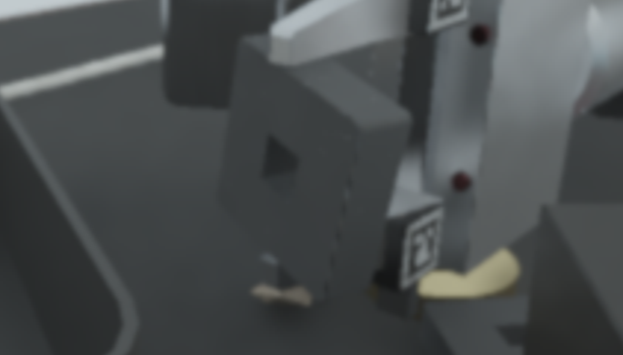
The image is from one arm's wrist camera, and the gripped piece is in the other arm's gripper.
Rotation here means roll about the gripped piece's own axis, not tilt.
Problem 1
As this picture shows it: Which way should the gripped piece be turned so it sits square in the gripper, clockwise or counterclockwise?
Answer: Counterclockwise
